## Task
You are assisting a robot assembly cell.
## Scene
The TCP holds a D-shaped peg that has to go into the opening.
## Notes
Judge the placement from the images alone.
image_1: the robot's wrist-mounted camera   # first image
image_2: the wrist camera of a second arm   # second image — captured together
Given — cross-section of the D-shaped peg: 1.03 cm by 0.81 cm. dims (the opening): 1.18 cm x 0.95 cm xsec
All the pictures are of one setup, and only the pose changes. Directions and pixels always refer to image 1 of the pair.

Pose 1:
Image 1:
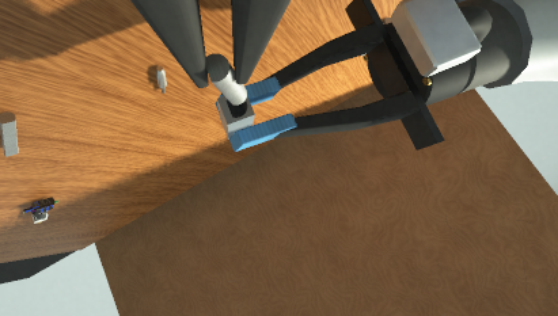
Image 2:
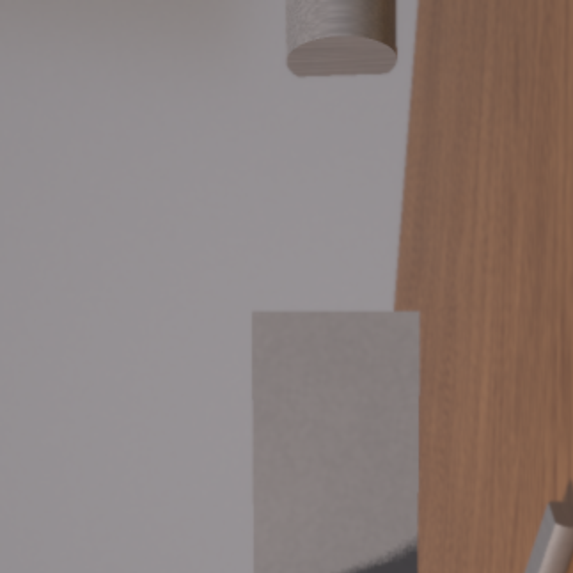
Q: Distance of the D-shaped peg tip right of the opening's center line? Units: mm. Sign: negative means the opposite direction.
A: -0.2
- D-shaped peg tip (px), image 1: (235, 94)
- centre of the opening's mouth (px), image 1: (235, 106)

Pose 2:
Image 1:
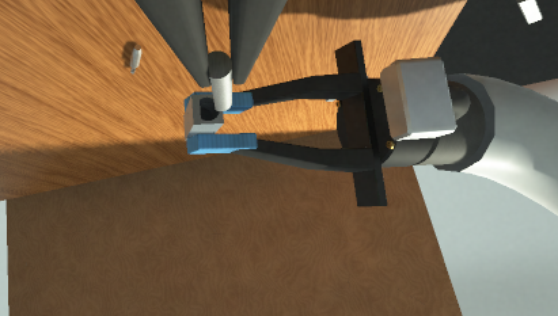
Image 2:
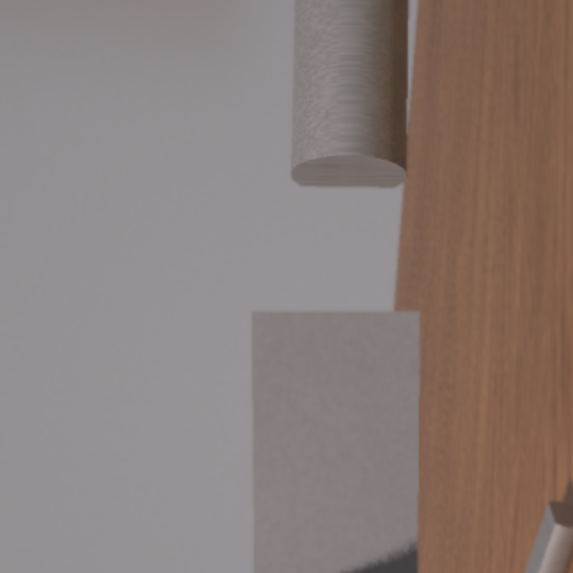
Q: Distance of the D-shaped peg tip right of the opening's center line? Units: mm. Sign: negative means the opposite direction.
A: +4.7
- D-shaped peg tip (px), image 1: (221, 100)
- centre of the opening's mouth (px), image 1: (207, 109)

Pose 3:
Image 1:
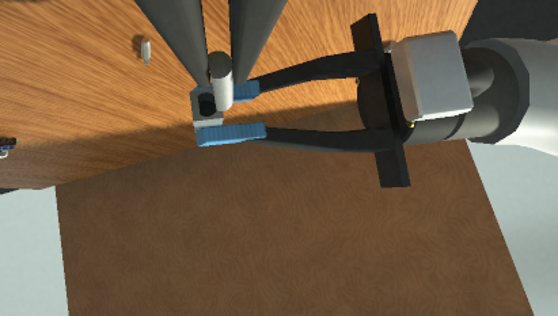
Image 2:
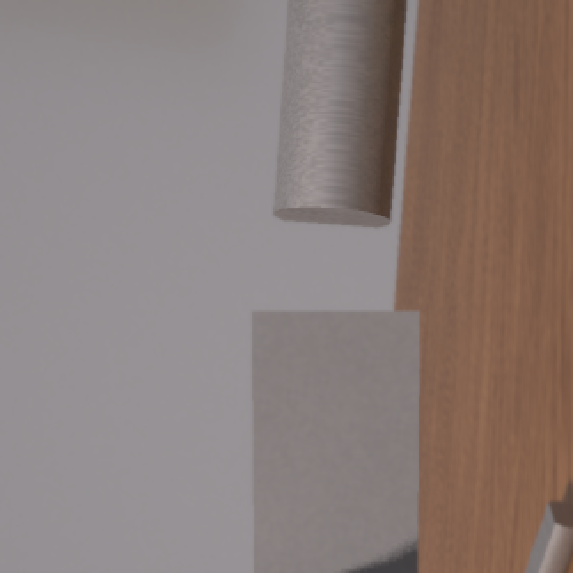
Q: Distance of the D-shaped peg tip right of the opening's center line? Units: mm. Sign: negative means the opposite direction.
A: +6.8
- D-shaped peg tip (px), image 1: (221, 100)
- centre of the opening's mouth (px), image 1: (206, 104)

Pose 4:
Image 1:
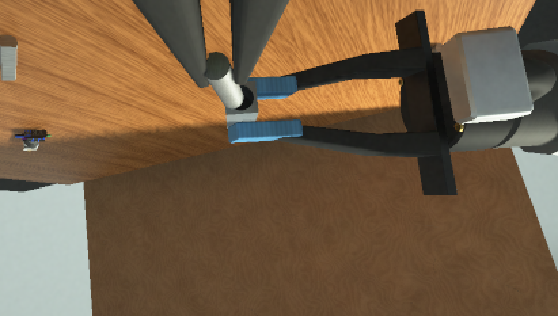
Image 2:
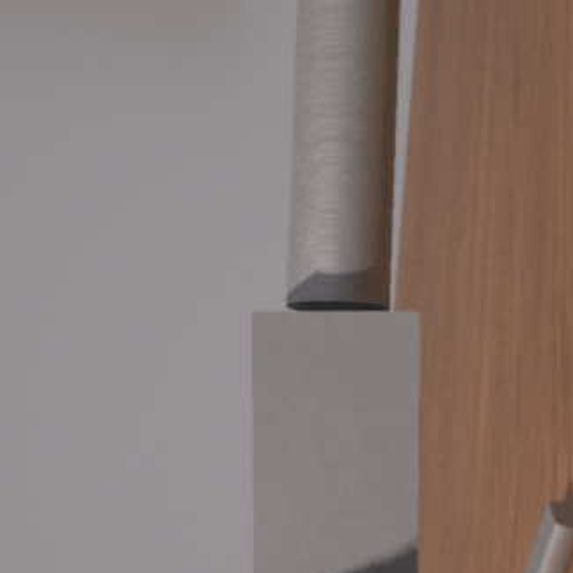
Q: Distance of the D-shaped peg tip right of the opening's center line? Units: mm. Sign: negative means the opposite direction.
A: -3.9
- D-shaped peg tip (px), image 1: (232, 97)
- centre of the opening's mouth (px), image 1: (240, 97)

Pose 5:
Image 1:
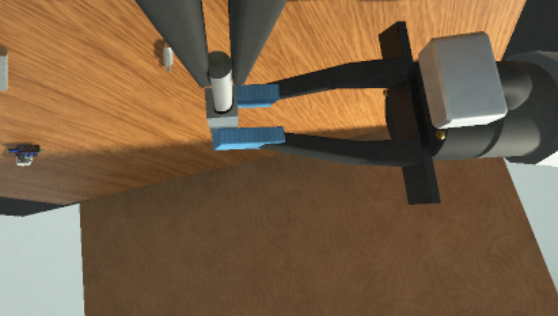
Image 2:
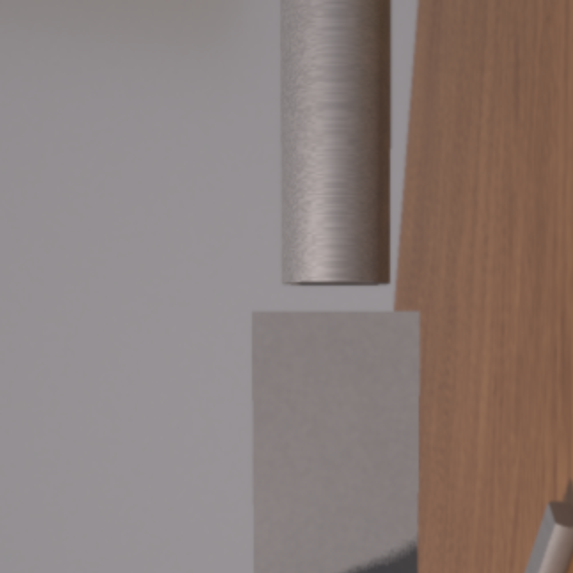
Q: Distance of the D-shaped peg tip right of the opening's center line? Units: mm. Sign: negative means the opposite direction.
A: 0.0
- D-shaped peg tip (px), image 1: (221, 100)
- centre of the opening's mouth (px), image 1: (221, 101)
